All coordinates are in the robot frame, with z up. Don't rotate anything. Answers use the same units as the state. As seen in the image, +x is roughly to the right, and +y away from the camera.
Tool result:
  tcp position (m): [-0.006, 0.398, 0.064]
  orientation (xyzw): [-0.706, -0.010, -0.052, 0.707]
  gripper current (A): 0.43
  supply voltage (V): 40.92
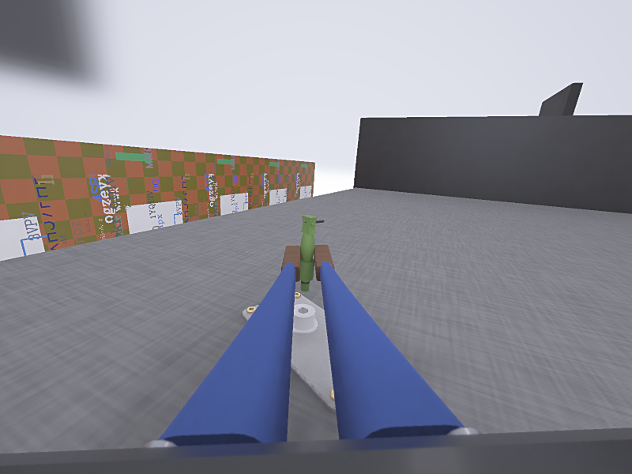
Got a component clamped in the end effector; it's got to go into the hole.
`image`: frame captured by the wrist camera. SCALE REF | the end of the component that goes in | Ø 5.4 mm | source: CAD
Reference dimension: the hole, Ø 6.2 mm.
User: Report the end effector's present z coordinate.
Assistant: 0.064 m
